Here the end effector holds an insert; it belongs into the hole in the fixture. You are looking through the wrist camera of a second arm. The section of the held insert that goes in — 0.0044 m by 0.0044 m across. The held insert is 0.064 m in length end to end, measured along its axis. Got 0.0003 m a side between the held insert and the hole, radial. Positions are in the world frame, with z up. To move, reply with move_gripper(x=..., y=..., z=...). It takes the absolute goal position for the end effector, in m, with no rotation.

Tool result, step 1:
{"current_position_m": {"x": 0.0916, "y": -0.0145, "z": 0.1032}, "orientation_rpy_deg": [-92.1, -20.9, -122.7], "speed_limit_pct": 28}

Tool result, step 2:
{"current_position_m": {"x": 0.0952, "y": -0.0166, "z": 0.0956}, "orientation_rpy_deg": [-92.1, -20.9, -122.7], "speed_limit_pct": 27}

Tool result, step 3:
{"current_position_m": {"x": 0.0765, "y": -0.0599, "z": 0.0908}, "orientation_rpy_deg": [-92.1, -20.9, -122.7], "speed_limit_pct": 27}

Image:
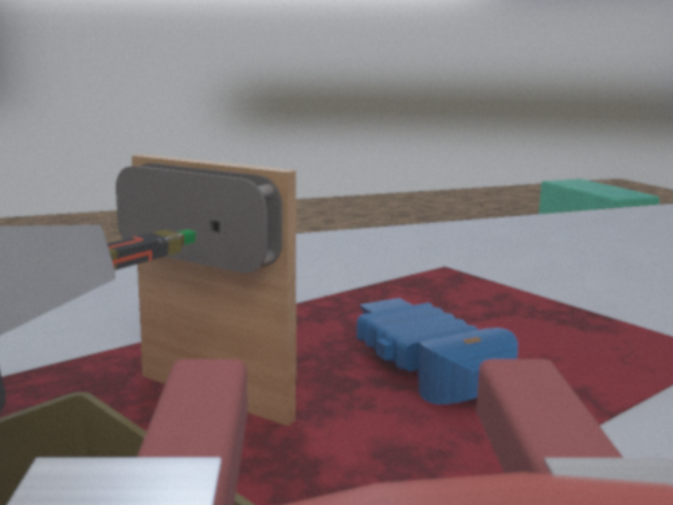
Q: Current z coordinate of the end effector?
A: 0.0908 m
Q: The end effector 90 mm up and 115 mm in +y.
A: move_gripper(x=0.0765, y=0.0551, z=0.1808)
